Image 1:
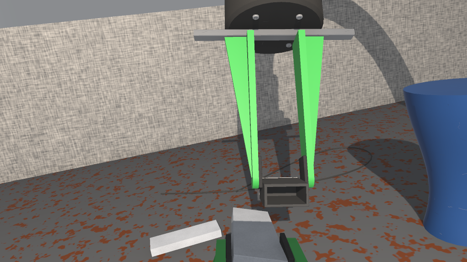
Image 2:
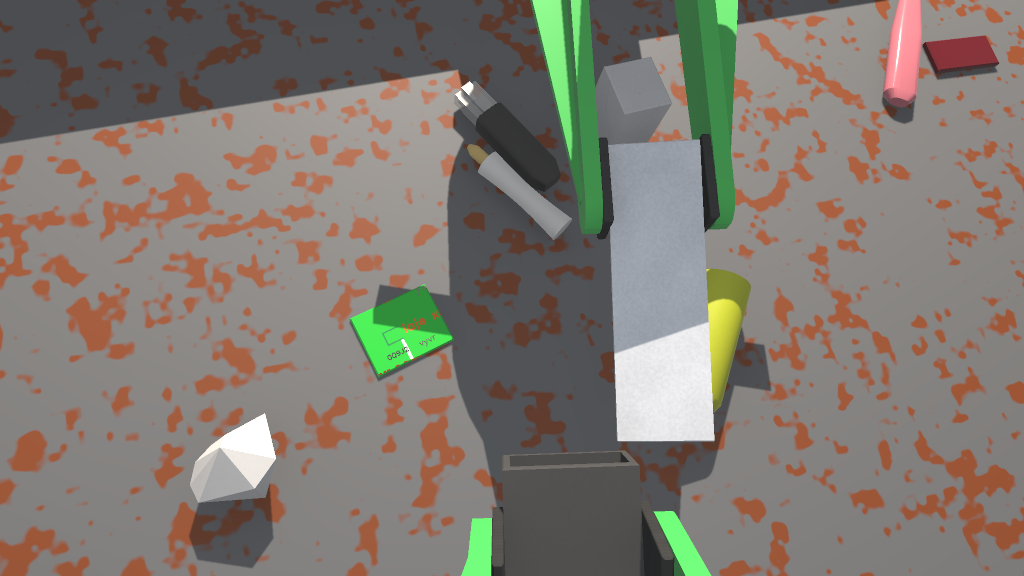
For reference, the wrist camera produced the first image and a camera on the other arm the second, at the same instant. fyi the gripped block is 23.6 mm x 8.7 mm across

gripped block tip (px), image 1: (249, 215)
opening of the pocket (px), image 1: (286, 195)
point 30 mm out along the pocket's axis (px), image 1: (296, 204)
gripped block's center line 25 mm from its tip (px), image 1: (251, 227)
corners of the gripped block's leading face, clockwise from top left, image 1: (233, 207), (267, 211), (265, 224), (231, 219)
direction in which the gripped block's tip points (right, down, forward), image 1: [-0.01, -0.02, 1.00]
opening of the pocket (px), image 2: (567, 458)
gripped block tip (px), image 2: (664, 439)
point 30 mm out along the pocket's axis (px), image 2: (562, 331)
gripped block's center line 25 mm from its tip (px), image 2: (659, 341)
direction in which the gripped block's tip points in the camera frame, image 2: [0.02, 1.00, -0.10]
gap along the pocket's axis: 1.3 mm
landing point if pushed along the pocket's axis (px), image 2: (664, 444)
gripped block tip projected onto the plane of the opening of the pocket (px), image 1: (249, 215)
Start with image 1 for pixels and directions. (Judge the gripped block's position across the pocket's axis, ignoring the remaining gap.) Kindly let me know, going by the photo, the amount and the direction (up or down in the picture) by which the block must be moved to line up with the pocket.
Up, 13.4 mm
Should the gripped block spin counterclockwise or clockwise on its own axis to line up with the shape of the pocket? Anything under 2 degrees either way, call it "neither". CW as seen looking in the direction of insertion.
counterclockwise
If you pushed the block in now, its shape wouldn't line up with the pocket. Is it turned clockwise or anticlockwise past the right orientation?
It's turned clockwise past it.
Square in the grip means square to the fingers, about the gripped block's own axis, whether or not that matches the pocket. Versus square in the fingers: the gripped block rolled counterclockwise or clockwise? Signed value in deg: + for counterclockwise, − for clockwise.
-8.0
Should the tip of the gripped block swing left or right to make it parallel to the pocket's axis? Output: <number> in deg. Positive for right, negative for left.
-0.8
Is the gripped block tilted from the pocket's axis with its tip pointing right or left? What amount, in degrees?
right, 0.8 degrees
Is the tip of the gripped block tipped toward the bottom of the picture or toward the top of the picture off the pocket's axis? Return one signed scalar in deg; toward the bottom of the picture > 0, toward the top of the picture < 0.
-2.7
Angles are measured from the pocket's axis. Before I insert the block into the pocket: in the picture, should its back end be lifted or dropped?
Lifted
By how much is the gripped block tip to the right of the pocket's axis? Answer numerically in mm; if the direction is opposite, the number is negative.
-25.8
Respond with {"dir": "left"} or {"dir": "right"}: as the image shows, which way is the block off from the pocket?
{"dir": "left"}
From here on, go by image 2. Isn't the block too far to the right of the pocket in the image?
Yes
